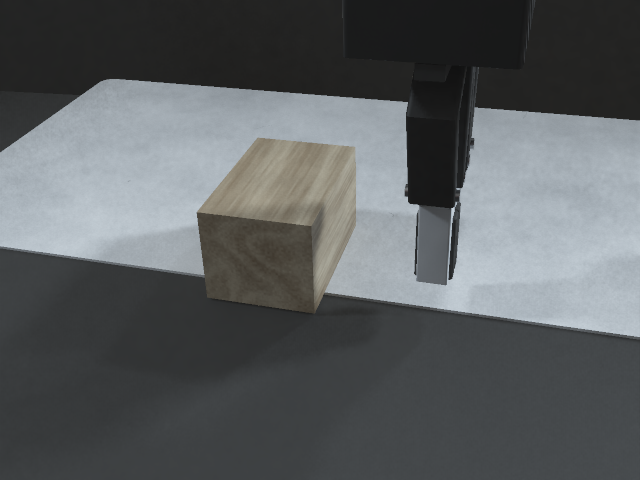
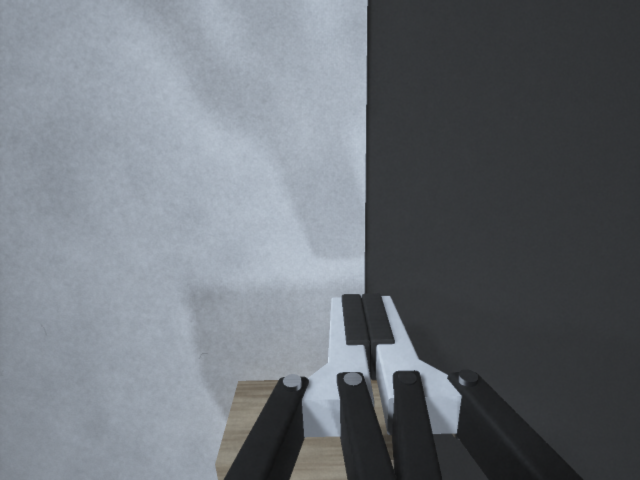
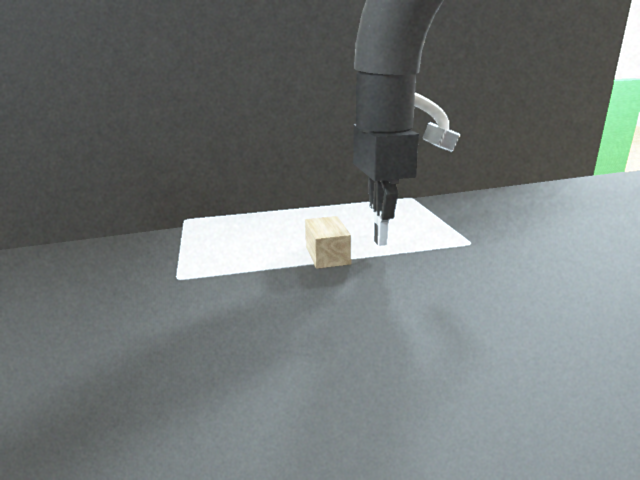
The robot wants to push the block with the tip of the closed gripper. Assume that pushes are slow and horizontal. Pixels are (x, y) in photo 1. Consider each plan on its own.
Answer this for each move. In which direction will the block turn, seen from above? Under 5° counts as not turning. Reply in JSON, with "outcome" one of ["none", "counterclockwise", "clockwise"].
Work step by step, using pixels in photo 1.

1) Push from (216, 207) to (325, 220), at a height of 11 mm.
Center of mass: (284, 219)
Looking along the push, its line passes 19 mm left of the center of mass.
Pushing on the left turns it clockwise.
Answer: {"outcome": "clockwise"}

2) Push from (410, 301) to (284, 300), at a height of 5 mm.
Center of mass: (284, 219)
Looking along the push, its line passes 39 mm left of the center of mass.
Pushing on the left turns it clockwise.
Answer: {"outcome": "clockwise"}

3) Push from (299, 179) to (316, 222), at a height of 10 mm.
Center of mass: (284, 219)
Looking along the push, its line passes 16 mm left of the center of mass.
Pushing on the left turns it clockwise.
Answer: {"outcome": "clockwise"}
